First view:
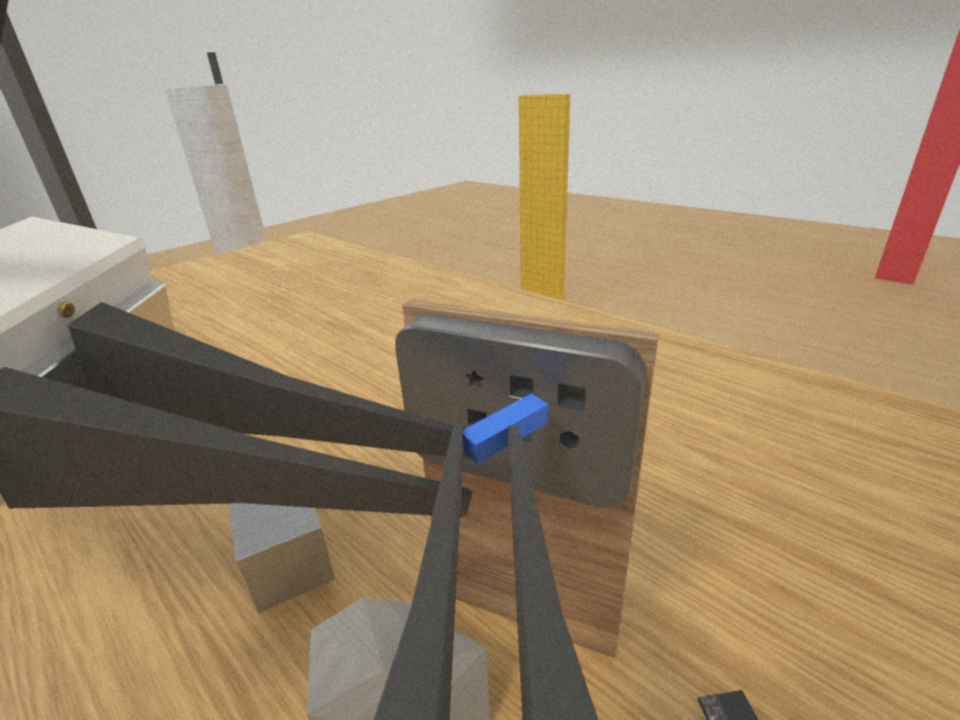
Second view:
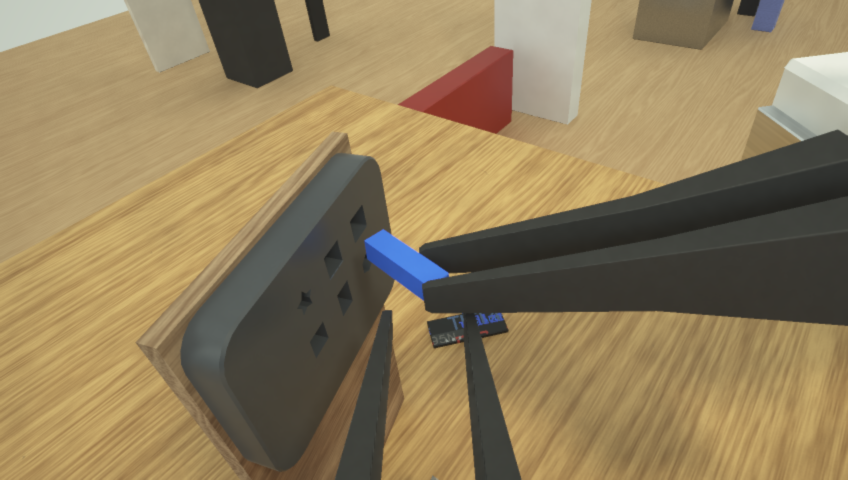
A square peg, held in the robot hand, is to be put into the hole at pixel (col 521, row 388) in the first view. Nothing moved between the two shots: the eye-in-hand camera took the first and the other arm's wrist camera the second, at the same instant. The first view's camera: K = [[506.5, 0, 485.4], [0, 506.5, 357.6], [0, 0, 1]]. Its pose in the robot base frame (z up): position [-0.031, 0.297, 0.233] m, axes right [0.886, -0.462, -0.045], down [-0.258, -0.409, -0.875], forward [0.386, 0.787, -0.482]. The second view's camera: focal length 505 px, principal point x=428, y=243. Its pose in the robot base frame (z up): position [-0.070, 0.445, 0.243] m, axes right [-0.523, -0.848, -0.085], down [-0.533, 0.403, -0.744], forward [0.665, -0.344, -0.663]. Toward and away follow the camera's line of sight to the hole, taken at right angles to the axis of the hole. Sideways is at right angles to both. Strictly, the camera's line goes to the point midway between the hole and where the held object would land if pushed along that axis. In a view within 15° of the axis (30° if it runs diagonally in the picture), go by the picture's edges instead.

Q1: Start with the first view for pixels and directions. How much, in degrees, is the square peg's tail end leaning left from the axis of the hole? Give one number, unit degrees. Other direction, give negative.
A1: 23
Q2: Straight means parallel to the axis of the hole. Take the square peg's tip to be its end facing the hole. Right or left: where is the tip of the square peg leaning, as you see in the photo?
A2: right
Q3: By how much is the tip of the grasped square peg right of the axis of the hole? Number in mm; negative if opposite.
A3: 8.4
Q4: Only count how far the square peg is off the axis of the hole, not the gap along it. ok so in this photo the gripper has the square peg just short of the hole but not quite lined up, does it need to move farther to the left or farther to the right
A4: farther to the left
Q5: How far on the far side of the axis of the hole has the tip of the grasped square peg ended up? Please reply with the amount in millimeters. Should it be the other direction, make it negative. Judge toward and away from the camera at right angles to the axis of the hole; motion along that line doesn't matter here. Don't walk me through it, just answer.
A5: -4.2
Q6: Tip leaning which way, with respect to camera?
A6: Toward the camera.
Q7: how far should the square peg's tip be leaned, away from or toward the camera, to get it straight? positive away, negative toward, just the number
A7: +13°
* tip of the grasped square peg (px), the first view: x=539, y=408
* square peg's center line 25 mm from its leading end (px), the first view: x=476, y=443
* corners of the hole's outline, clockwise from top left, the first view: x=509, y=375, x=533, y=379, x=533, y=400, x=509, y=396
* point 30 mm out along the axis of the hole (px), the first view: x=484, y=441
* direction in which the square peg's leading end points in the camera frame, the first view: [0.77, -0.35, 0.54]
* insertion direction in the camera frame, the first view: [0.40, -0.46, 0.79]
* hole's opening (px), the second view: x=334, y=259
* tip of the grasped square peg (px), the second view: x=374, y=243
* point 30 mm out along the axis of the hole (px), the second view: x=430, y=278
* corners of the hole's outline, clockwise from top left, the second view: x=337, y=240, x=343, y=260, x=330, y=279, x=324, y=258
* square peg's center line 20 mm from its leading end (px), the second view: x=420, y=275
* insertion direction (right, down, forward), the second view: [-0.94, -0.16, 0.30]
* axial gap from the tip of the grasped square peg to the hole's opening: 9.0 mm
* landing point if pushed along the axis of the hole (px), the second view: x=348, y=239
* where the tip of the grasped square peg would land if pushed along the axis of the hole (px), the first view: x=548, y=393
